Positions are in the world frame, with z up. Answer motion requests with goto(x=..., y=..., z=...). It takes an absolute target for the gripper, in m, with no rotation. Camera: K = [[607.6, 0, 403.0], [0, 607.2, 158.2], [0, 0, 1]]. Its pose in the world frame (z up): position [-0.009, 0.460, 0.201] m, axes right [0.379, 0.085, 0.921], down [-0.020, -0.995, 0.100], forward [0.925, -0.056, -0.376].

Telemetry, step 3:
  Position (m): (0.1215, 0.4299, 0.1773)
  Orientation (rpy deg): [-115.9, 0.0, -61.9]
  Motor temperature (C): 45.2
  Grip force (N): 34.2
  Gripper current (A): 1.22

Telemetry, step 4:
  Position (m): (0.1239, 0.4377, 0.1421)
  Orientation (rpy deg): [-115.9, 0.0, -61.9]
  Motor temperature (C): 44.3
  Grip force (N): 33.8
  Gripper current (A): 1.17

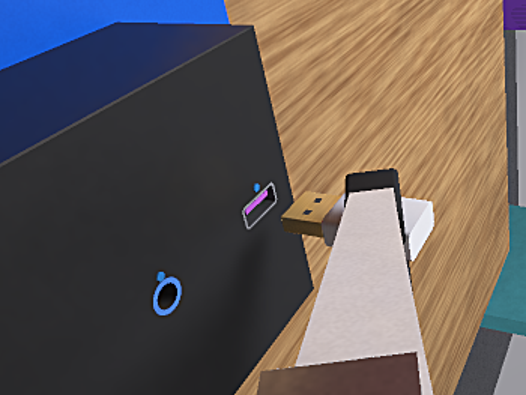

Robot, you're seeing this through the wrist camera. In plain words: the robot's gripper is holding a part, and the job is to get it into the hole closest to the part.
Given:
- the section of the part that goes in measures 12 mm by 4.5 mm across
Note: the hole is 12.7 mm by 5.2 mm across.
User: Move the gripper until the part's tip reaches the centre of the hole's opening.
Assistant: goto(x=0.1239, y=0.4377, z=0.1318)
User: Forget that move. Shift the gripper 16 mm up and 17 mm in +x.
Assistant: goto(x=0.1409, y=0.4377, z=0.1581)
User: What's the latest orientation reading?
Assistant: [-115.9, 0.0, -61.9]
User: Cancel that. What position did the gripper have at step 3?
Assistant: (0.1215, 0.4299, 0.1773)
